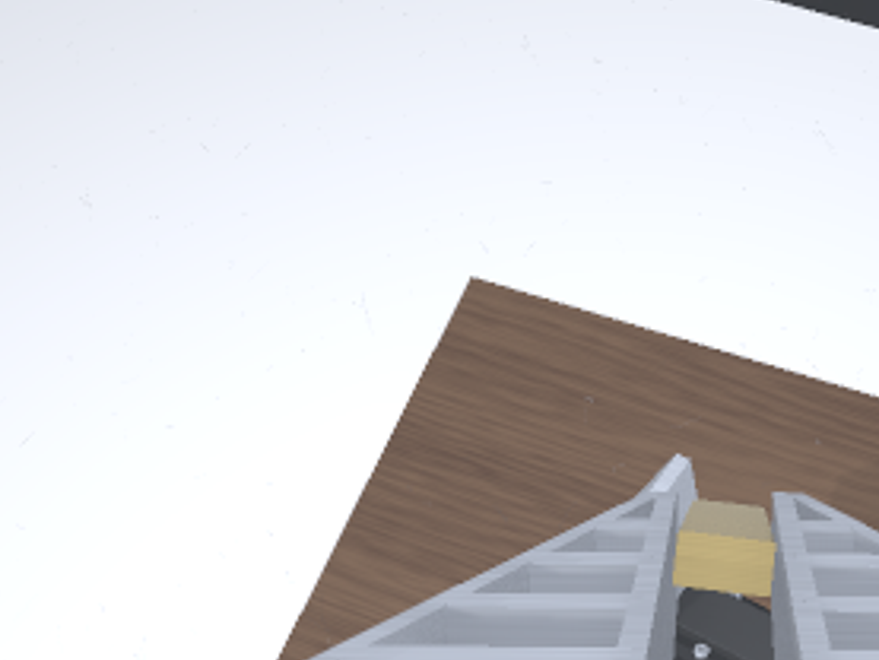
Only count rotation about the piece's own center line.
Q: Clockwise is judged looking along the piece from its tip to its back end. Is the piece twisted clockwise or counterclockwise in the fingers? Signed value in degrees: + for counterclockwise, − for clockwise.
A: 6.4
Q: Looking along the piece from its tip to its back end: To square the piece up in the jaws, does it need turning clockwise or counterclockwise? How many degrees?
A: 6.4 deg clockwise
